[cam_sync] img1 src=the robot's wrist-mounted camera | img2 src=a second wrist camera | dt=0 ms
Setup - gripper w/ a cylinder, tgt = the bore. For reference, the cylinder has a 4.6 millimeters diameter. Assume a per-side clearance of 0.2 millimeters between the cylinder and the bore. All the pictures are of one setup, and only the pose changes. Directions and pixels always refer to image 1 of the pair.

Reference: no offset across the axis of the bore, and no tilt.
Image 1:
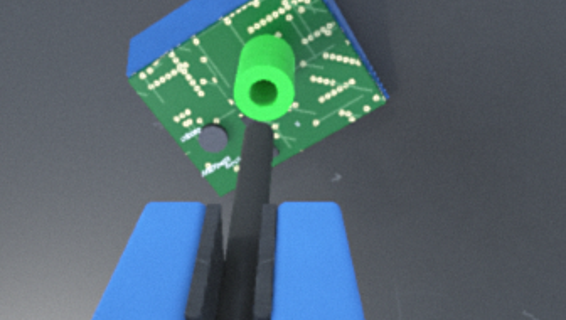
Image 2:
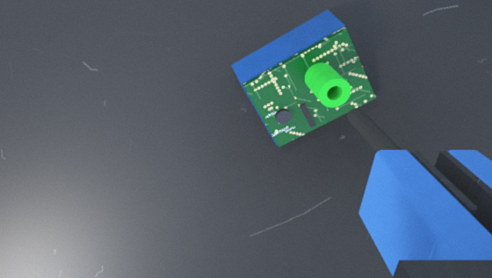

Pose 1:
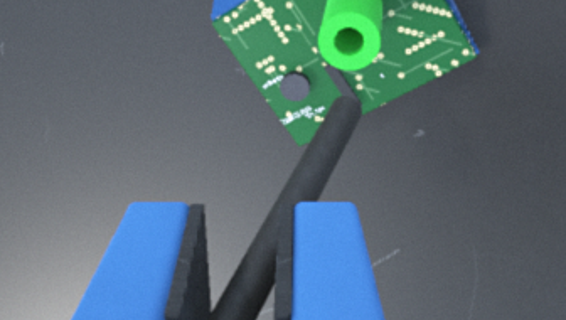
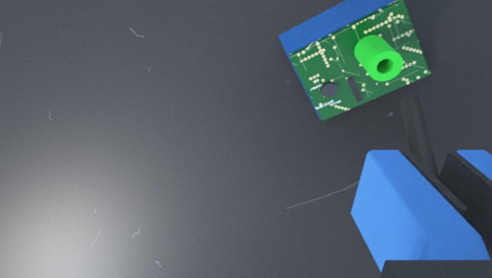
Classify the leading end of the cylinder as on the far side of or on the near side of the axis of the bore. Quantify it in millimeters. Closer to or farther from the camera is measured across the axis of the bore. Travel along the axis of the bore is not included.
2.4 mm to the far side
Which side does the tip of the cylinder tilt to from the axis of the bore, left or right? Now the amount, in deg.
12 degrees right
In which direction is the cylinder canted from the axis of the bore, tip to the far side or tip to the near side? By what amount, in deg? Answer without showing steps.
8 degrees to the near side
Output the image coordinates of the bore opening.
(349, 41)
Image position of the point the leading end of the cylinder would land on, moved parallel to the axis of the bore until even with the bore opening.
(355, 56)
